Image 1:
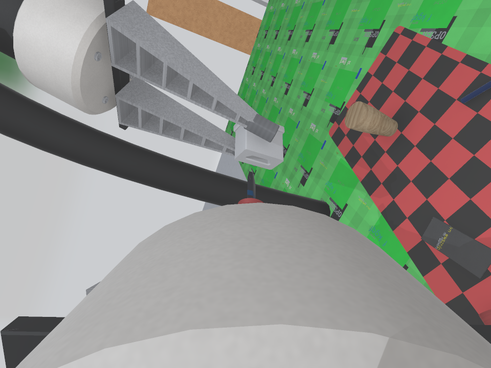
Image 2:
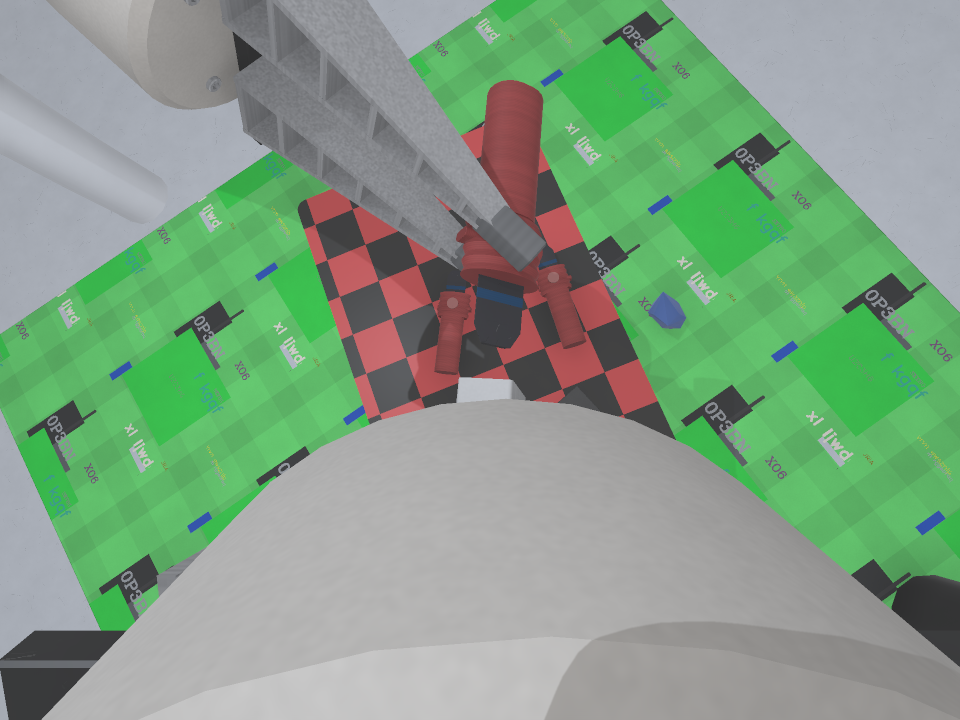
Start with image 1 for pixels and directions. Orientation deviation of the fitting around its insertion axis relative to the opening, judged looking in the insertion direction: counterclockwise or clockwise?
clockwise

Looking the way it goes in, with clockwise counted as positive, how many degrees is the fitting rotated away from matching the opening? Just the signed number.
+51

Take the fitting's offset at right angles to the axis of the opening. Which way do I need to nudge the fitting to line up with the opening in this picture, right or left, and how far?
Right, 5 mm

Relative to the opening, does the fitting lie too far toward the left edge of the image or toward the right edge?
It lies too far toward the left edge.

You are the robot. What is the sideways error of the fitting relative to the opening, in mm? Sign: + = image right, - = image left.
-5 mm

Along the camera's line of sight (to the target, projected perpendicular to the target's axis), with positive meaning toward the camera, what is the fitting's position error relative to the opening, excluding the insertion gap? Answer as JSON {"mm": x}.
{"mm": 3}

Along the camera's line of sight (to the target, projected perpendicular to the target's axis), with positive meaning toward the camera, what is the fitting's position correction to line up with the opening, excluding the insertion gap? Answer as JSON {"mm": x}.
{"mm": -3}

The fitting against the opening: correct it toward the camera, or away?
away
